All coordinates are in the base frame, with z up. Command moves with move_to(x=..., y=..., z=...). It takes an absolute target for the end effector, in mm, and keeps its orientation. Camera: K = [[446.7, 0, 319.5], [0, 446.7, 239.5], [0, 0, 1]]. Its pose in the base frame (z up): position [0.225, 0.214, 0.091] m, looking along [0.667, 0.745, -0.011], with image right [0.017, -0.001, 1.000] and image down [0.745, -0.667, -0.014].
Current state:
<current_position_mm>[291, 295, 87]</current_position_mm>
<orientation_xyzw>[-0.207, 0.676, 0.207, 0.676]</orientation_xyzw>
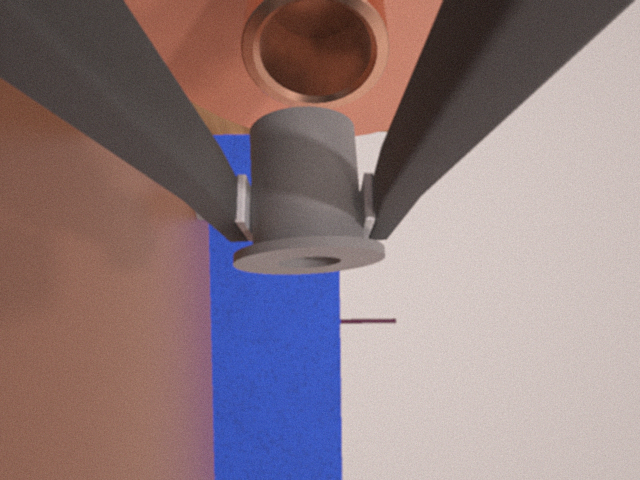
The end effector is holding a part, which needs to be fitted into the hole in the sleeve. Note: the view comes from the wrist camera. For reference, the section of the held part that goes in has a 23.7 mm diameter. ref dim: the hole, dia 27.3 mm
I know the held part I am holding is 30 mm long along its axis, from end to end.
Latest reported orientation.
[-0.207, 0.676, 0.207, 0.676]
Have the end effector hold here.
move_to(x=291, y=295, z=87)
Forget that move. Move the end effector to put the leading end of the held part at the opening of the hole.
move_to(x=281, y=313, z=90)
